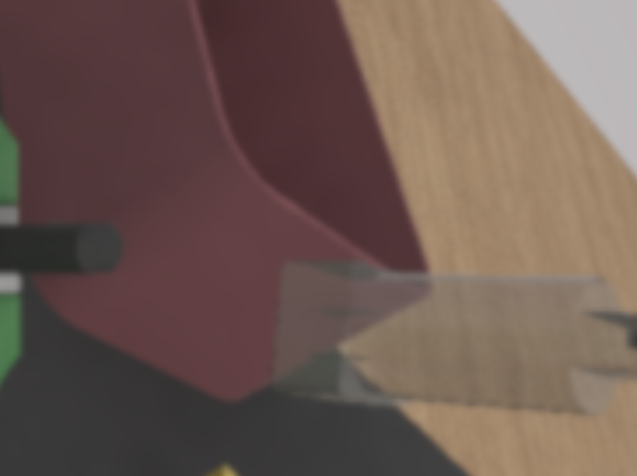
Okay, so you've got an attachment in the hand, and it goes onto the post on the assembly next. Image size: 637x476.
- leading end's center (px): (314, 333)

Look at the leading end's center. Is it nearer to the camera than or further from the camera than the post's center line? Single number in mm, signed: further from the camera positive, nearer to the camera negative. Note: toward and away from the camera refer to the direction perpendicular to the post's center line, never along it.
40

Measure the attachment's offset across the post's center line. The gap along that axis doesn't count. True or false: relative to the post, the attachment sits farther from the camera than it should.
True

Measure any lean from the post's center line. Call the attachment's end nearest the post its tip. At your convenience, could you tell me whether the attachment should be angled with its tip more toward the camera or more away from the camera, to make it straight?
Toward
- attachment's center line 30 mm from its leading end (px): (585, 346)
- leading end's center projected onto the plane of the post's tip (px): (295, 332)
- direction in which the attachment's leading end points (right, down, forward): [-0.74, -0.06, 0.67]
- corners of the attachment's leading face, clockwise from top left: (281, 258), (356, 281), (344, 401), (268, 389)
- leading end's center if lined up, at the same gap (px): (128, 247)

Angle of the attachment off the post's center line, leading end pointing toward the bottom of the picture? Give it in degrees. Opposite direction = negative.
-1

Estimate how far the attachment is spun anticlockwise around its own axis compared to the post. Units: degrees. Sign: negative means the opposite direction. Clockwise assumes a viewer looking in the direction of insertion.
-10
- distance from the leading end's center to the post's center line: 41 mm
